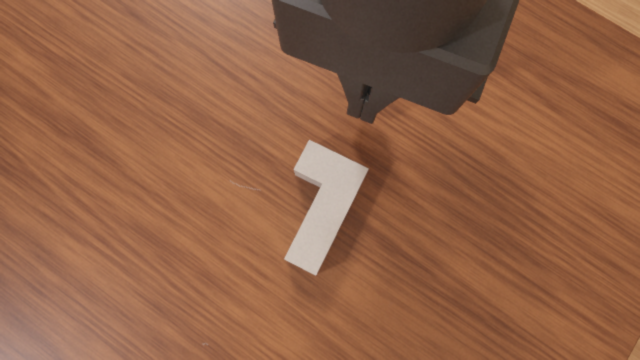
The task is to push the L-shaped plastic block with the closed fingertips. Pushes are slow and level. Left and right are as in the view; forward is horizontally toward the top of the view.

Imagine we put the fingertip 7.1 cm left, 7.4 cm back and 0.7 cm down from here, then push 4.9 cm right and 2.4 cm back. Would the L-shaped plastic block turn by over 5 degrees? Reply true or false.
true
